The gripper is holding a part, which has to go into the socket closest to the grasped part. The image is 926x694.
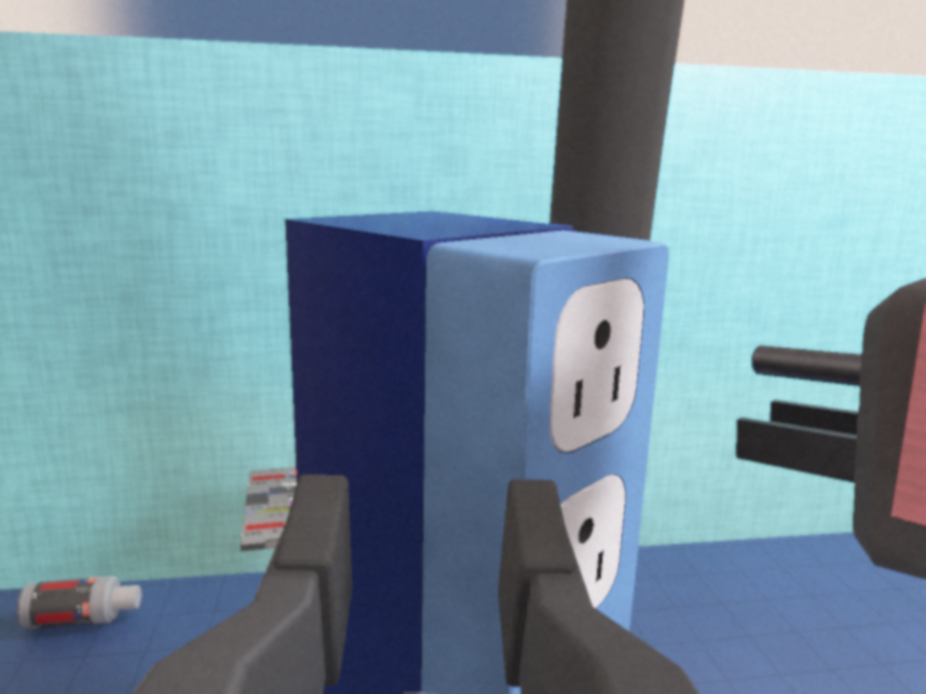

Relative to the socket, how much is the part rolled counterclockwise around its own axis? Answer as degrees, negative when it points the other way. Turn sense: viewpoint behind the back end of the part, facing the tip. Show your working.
Across its tip, its midline runs from (753, 445) to (756, 344)
Matched to the socket, that would run from (753, 445) to (755, 345)
So it's rolled about 1° clockwise
Final answer: -1
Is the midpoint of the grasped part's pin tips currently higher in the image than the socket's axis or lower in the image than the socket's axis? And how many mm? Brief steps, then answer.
Tip at (754, 396), socket at (600, 365)
Gap along the axis ≈ 28.9 mm
Pushed straight in, it lands at (599, 356)
Its miss has a component of 8.6 px up in the image
Scale that way ≈ 5.38 px/mm
Offset = 8.6 / 5.38 = 1.6 mm
Final answer: higher, 1.6 mm
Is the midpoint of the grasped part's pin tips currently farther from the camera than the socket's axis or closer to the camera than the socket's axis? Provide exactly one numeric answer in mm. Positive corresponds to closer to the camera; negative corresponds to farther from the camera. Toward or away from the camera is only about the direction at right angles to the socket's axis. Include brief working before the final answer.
Tip at (754, 396), socket at (600, 365)
Gap along the axis ≈ 28.9 mm
Pushed straight in, it lands at (599, 356)
Its miss has a component of 2.7 px closer to the camera
Scale that way ≈ 2.81 px/mm
Offset = 2.7 / 2.81 = 1.0 mm
Final answer: 1.0
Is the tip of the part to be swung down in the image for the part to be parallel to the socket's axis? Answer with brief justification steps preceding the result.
Tip at (754, 396)
10 mm back along its center line: (822, 405)
If it were straight, that would be at (822, 413)
The difference has a component of 7.6 px up in the image
At about 6.79 px/mm, that's 7.6 / 6.79 = 1.1 mm
Its back end leans asin(1.1 / 10) = 6° that way, so its tip points down in the image
Final answer: no
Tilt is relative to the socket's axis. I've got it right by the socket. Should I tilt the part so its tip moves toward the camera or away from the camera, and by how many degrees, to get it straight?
Tip toward the camera, 3°
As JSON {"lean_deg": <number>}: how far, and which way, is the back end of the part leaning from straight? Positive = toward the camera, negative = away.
{"lean_deg": 3}
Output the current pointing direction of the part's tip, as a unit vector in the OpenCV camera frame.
[-0.70, -0.09, 0.70]
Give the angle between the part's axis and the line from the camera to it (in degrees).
68°
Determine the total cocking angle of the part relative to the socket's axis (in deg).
7°
